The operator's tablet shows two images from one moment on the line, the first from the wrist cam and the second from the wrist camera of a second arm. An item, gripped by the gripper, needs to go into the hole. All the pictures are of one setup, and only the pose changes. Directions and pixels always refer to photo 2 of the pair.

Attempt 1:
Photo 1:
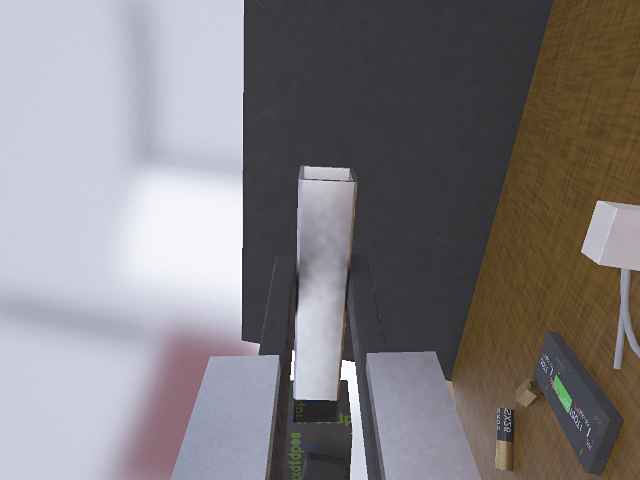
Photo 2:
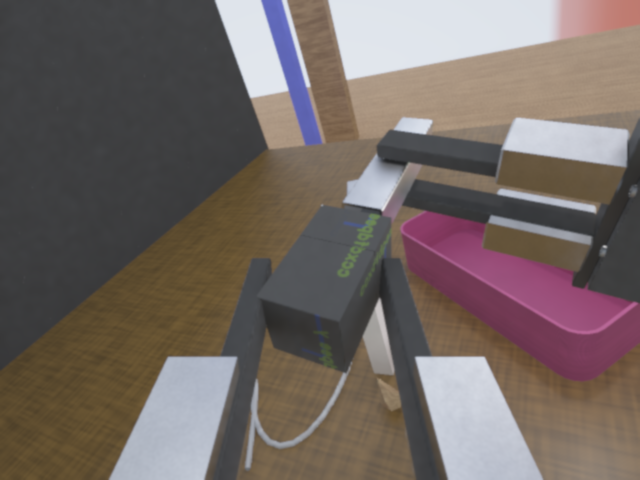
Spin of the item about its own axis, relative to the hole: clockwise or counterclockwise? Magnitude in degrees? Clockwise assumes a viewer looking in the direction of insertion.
0°
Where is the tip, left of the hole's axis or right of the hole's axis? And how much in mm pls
left, 1.7 mm
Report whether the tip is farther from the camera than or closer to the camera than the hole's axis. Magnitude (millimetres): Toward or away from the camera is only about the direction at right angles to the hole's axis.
farther, 0.8 mm
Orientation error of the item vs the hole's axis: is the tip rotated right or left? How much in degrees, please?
left, 1°
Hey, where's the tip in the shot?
[362, 223]
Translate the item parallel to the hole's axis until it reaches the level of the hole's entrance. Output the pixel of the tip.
[353, 237]

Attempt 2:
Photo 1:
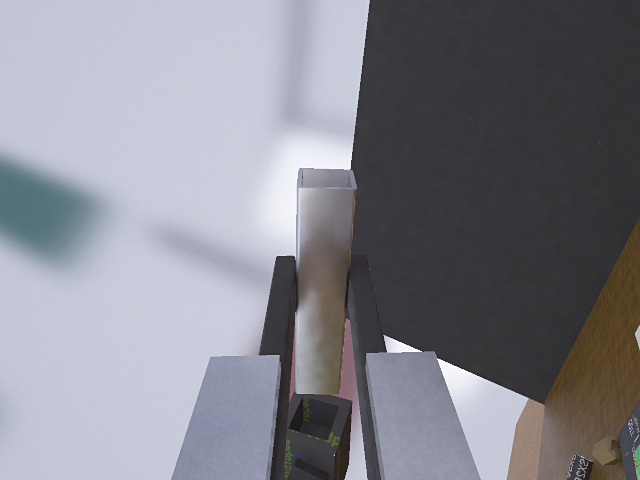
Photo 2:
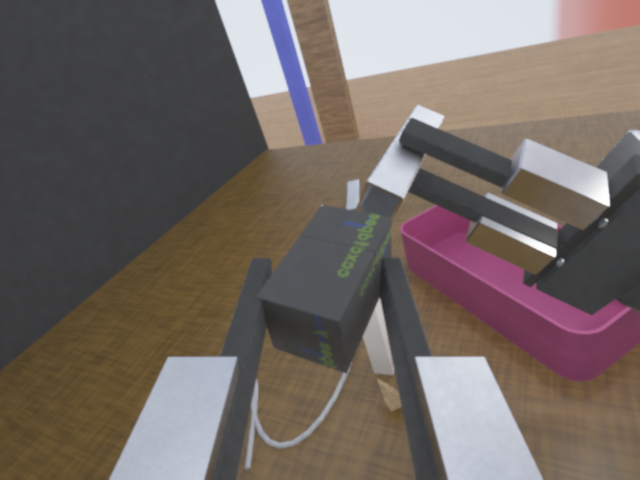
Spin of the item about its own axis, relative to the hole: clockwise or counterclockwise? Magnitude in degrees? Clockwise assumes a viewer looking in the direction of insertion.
counterclockwise, 20°
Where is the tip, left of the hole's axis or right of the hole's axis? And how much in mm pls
right, 0.8 mm
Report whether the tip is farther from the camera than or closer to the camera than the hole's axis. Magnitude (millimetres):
farther, 1.8 mm
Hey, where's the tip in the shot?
[378, 204]
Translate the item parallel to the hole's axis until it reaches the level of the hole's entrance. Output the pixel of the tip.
[357, 241]

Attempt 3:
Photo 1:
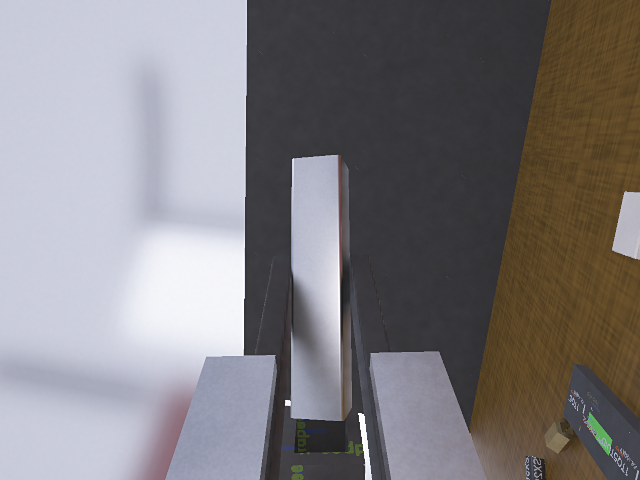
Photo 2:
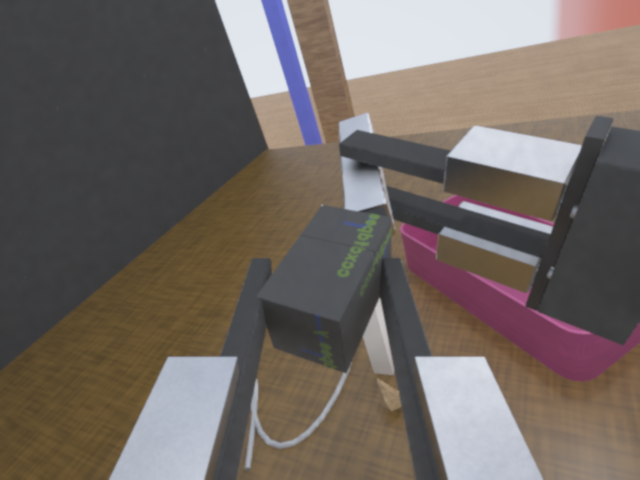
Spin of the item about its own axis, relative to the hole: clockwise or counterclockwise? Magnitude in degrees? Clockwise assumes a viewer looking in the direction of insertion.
clockwise, 14°
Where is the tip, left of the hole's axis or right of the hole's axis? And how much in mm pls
right, 2.3 mm
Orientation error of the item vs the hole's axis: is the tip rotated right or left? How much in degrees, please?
right, 22°
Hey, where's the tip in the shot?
[370, 225]
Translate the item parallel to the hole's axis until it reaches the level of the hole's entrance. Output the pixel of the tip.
[362, 240]

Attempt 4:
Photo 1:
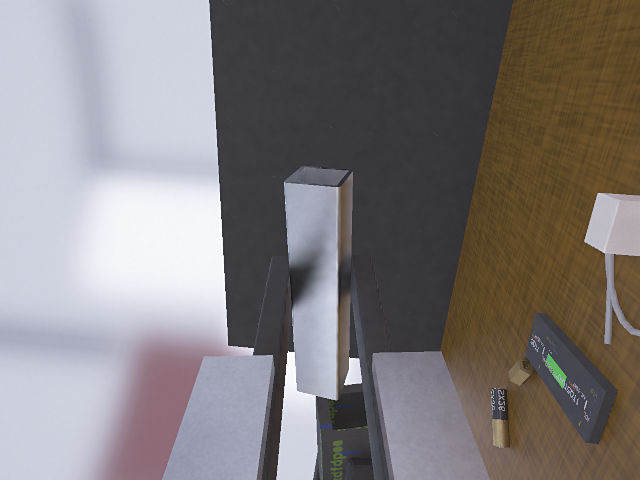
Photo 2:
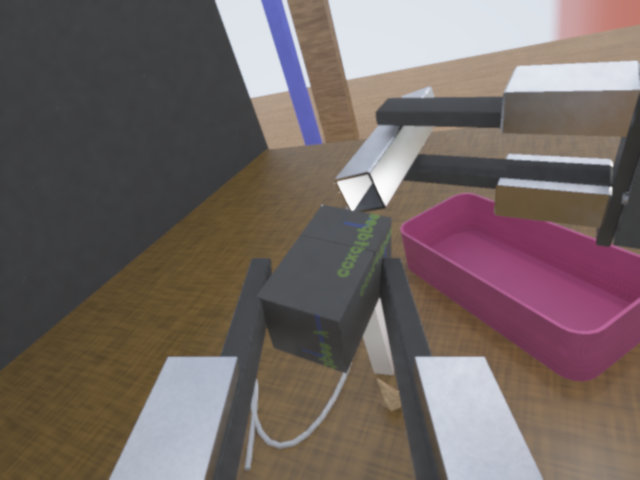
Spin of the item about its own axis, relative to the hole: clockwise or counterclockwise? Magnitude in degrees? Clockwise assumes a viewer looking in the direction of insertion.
clockwise, 23°
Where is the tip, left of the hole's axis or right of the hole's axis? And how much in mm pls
left, 9.5 mm
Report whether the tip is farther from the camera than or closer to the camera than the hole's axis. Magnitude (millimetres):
closer, 9.1 mm
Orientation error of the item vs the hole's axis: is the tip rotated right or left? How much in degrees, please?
left, 2°
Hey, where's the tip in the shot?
[359, 193]
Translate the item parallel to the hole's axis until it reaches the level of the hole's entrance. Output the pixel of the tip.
[346, 215]

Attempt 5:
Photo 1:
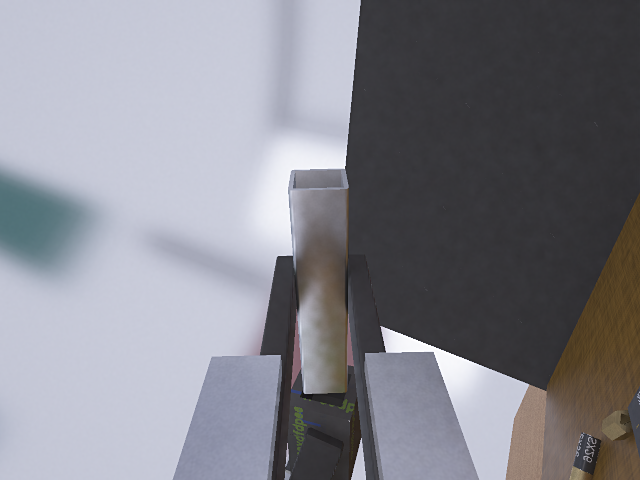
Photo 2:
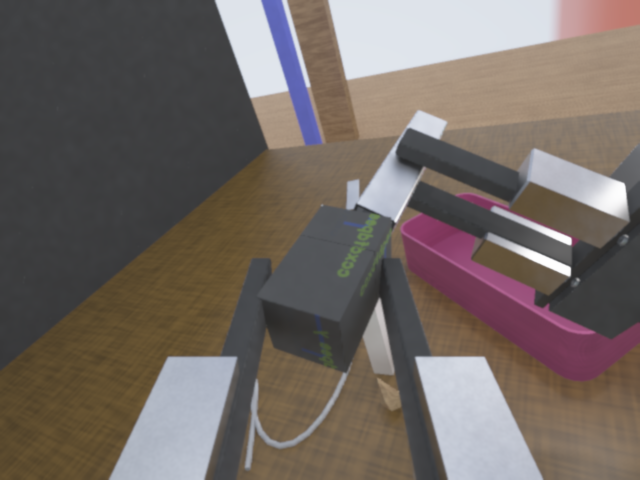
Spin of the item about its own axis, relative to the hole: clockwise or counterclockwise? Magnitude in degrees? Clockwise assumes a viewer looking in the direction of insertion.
counterclockwise, 18°
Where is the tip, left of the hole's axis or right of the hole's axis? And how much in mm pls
right, 2.4 mm
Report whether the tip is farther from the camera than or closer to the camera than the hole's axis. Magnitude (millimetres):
closer, 1.0 mm
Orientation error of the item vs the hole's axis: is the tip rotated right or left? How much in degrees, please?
left, 1°
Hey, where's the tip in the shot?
[370, 227]
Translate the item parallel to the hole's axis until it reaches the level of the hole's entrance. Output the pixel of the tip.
[363, 239]
